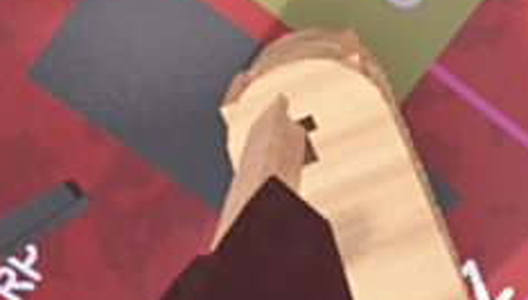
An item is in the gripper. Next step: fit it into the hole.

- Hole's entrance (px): [299, 144]
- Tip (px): [282, 123]
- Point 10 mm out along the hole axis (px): [297, 158]
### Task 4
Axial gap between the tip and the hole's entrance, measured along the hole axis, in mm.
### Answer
Can't tell exactly when looking along the axis: roughly 0 to 22 mm. A side view would help.
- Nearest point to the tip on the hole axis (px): [296, 163]
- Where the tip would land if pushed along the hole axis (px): [286, 106]
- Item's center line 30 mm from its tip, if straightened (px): [273, 170]
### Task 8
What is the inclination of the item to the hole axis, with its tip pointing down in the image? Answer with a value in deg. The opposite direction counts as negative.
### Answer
0.0
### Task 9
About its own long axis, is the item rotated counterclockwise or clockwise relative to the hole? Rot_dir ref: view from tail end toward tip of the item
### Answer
Counterclockwise
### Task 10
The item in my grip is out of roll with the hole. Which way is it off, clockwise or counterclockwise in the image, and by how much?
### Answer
Counterclockwise, by 25.6°.
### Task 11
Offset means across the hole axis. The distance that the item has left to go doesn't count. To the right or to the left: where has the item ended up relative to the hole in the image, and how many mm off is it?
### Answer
To the left, 2.0 mm
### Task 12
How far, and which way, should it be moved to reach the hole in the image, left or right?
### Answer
2.0 mm right
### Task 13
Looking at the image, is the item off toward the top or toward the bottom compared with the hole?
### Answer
It's off toward the top of the image.
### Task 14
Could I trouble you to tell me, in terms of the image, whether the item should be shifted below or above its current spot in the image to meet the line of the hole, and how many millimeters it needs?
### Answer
Below, 6.7 mm
